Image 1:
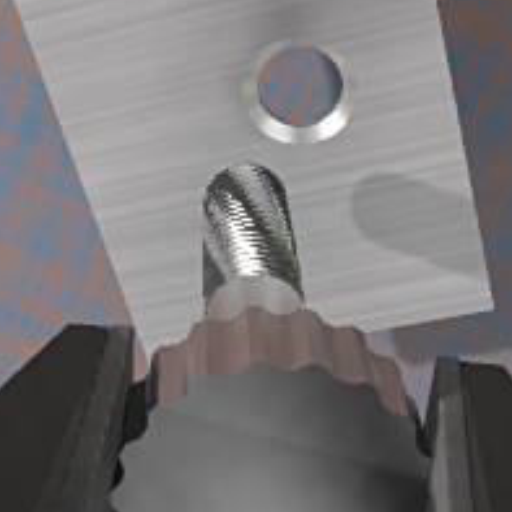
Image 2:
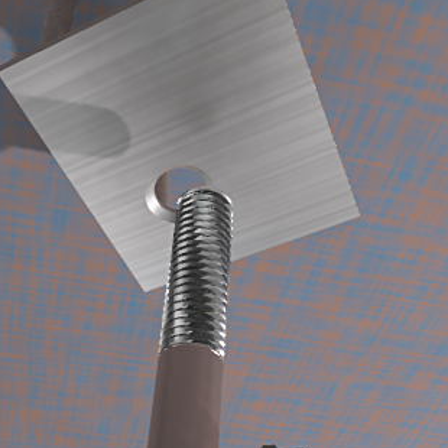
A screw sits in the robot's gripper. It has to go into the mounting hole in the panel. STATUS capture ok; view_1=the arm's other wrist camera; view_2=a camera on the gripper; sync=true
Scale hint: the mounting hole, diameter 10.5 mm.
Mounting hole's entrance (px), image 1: [299, 91]
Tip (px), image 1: [244, 201]
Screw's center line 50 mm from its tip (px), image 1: [265, 414]
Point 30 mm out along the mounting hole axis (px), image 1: [285, 209]
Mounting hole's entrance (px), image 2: [180, 195]
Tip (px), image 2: [205, 206]
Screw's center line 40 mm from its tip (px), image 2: [186, 407]
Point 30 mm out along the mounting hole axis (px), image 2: [181, 300]
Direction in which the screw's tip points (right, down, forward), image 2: [0.09, -0.82, 0.57]
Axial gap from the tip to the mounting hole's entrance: 14.9 mm
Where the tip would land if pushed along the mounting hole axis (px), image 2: [203, 158]
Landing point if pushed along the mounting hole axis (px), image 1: [253, 145]

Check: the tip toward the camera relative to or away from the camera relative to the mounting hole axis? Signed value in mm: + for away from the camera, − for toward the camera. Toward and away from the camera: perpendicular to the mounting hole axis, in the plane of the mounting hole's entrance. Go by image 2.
-7.9

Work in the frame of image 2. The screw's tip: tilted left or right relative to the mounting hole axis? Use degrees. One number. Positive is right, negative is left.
5

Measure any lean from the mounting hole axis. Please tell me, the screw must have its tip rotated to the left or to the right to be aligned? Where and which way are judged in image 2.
To the left.

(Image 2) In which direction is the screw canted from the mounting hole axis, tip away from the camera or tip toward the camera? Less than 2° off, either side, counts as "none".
Toward

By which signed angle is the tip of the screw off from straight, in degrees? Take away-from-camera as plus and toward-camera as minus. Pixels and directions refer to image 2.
-8°

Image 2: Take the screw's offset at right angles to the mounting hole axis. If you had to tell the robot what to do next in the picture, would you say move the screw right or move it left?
I'd say move it left.

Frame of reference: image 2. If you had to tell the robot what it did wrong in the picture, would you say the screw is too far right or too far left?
I'd say it's too far right.

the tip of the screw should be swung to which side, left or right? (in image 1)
right

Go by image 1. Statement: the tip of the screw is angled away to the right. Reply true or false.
false
